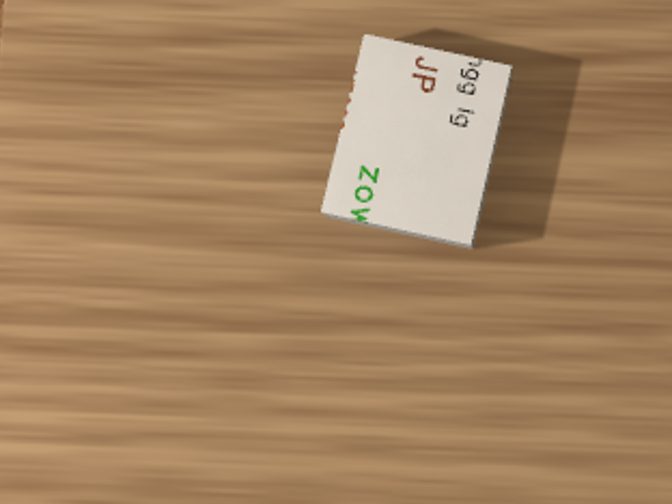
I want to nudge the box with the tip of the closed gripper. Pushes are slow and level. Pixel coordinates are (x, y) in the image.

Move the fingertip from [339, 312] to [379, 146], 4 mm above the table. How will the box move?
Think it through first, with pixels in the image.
In the image, it goes mostly up.
The center of mass is at [419, 142].
The push's line passes left of the center of mass.
Pushing up, left of the center of mass, turns it clockwise.
Answer: It slides, and turns clockwise by about 20° (seen from above).
